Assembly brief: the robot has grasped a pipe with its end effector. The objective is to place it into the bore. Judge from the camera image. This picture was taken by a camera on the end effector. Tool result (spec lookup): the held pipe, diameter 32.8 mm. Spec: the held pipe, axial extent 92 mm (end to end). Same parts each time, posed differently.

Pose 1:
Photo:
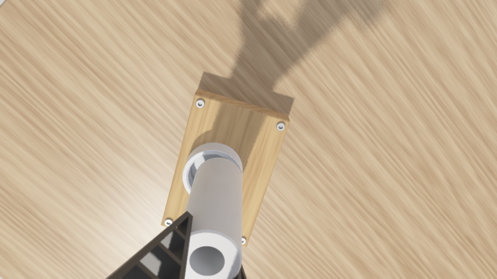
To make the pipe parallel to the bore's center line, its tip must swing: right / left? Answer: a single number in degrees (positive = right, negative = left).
0.1
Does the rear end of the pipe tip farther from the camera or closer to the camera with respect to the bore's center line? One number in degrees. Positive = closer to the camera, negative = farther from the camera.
-0.1
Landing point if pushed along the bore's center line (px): (219, 177)
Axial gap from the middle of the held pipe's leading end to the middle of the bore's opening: 4.0 mm

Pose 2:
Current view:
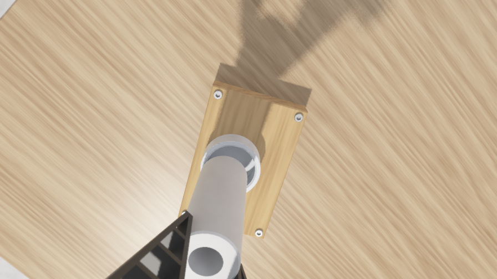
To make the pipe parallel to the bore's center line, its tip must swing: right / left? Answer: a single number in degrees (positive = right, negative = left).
-1.8
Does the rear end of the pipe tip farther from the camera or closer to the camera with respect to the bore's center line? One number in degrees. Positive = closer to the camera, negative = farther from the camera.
-1.1
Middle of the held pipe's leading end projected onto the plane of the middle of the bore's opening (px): (224, 174)
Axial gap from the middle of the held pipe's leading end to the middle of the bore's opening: 5.0 mm

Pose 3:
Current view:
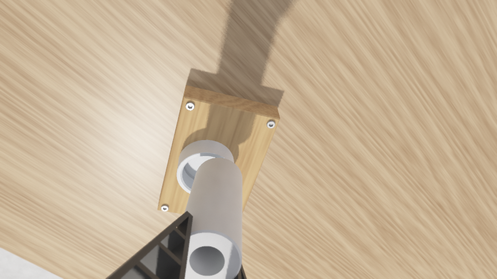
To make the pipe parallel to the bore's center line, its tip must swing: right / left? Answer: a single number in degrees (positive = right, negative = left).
-4.0
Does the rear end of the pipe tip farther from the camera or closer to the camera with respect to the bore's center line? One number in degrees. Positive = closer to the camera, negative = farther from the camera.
14.9
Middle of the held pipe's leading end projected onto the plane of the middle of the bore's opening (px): (218, 167)
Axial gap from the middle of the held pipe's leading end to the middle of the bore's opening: 13.8 mm

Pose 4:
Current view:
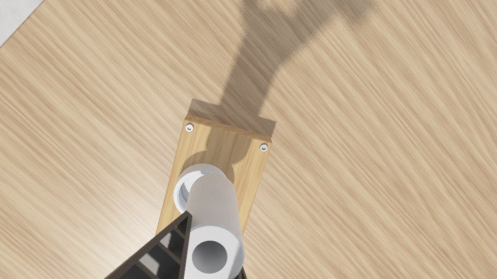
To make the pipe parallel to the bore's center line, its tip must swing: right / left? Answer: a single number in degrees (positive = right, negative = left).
1.3
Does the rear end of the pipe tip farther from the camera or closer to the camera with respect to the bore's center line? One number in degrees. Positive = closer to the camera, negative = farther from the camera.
5.9
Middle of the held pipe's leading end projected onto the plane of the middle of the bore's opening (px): (214, 184)
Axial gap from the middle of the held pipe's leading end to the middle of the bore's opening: 21.4 mm
